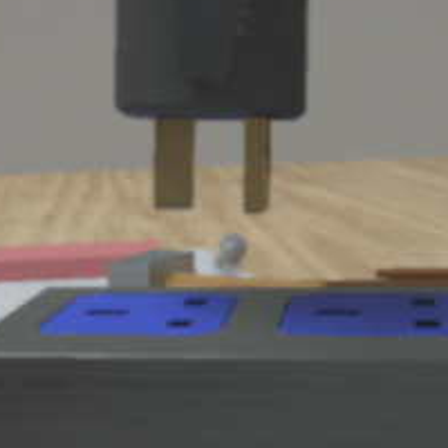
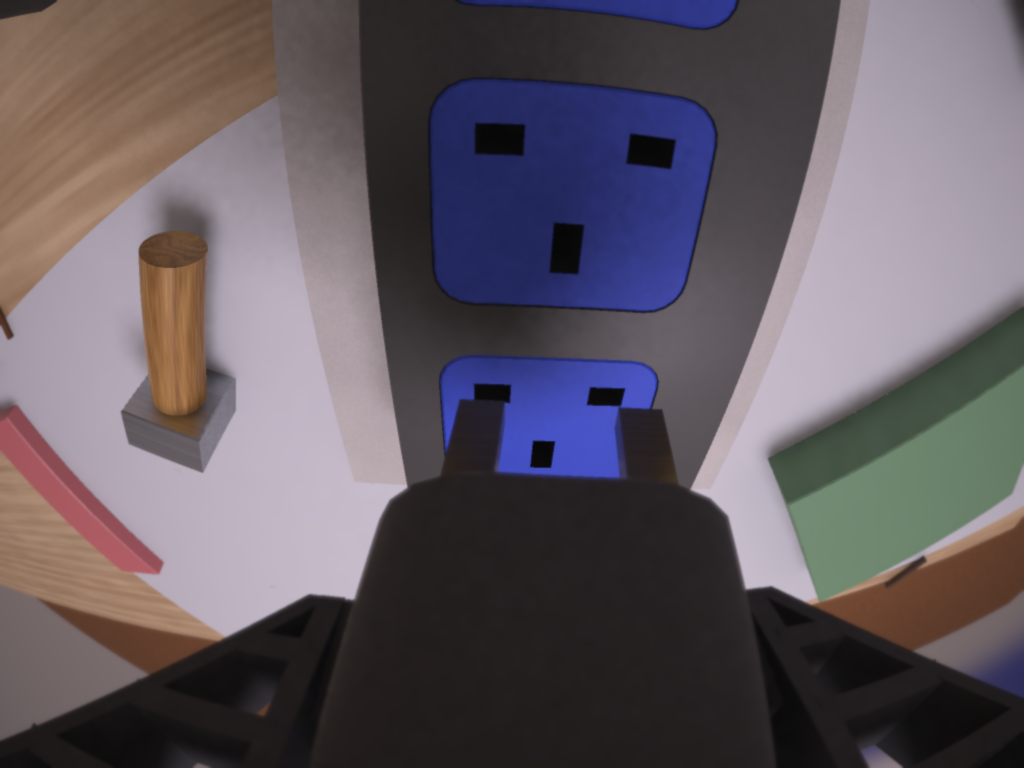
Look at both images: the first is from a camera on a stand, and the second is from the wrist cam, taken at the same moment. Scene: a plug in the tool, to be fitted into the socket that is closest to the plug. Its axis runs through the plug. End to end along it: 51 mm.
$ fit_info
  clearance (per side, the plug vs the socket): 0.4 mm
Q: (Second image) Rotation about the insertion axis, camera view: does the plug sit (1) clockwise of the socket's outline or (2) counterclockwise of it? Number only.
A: 2
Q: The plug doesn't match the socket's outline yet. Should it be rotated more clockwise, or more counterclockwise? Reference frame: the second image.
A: It should be rotated more clockwise.
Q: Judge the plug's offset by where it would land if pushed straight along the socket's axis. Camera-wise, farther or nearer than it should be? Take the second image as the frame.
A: Nearer
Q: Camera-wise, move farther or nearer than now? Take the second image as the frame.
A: Farther
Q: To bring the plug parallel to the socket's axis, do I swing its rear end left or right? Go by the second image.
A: right
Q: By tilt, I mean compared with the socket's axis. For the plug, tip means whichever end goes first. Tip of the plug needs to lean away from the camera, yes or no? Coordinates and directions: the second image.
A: No
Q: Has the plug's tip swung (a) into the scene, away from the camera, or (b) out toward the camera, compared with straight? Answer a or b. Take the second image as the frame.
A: a
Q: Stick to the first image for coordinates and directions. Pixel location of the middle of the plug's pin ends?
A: [210, 210]
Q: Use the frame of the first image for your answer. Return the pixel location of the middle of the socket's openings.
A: [142, 312]
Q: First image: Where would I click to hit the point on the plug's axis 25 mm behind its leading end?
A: [212, 87]
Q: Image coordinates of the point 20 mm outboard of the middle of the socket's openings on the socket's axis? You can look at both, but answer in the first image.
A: [139, 216]
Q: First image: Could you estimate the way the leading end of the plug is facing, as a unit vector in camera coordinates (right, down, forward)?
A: [-0.02, 1.00, 0.01]
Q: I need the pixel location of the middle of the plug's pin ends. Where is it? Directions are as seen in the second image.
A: [556, 459]
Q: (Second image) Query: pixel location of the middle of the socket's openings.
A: [545, 430]
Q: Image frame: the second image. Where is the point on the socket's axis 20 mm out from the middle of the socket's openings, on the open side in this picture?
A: [550, 510]
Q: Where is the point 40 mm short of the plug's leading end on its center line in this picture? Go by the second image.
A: [546, 725]
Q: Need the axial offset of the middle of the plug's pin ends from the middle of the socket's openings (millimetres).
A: 21 mm
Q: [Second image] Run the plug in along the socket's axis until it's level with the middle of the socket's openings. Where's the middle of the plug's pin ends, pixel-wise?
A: [549, 374]
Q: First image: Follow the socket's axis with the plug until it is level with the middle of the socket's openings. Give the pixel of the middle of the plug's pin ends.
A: [213, 311]
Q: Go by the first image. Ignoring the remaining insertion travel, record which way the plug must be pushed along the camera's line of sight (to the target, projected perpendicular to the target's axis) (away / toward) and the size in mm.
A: Away, 2 mm
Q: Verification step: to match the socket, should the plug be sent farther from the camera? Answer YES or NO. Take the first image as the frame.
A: YES
